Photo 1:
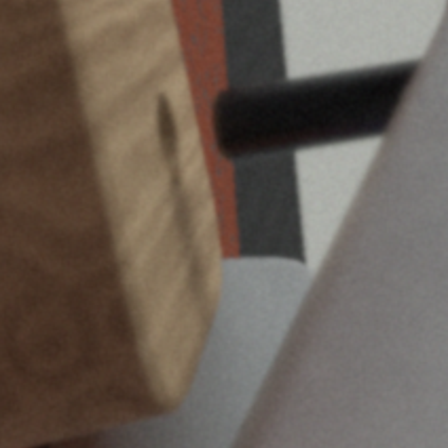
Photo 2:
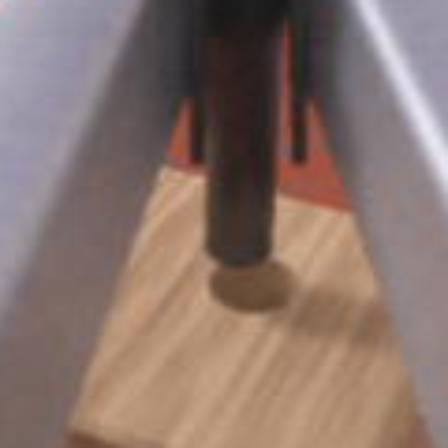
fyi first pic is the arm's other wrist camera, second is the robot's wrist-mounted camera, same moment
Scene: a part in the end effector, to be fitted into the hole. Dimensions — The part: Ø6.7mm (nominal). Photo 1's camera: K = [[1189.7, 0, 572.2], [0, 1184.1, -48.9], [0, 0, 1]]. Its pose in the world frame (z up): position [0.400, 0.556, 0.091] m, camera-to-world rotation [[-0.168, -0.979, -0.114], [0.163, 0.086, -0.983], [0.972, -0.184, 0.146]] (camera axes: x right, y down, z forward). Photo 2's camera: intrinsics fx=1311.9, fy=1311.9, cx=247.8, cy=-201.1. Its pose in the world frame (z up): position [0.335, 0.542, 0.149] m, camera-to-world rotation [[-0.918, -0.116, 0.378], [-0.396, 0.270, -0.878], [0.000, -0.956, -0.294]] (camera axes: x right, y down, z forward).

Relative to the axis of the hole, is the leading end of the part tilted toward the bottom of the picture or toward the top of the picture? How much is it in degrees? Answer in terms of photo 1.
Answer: 2° up
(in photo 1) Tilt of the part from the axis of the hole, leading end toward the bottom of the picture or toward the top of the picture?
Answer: up
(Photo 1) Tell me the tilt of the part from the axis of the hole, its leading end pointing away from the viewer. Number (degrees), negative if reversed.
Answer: 0
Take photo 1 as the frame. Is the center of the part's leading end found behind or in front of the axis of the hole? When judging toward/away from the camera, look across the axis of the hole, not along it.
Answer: in front
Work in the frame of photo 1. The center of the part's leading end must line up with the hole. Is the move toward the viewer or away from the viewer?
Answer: away
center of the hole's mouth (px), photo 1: [170, 139]
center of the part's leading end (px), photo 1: [218, 127]
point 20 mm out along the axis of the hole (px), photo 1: [386, 96]
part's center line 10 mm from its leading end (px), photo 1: [329, 109]
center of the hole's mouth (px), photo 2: [254, 282]
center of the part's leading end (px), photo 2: [238, 250]
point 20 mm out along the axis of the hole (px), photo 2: [254, 97]
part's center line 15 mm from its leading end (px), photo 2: [243, 110]
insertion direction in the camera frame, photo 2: [0.00, 0.96, 0.29]
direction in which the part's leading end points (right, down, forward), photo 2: [-0.03, 0.95, 0.31]
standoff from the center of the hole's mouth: 5 mm
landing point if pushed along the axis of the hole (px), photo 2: [238, 293]
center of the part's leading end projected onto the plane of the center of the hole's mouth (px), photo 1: [164, 138]
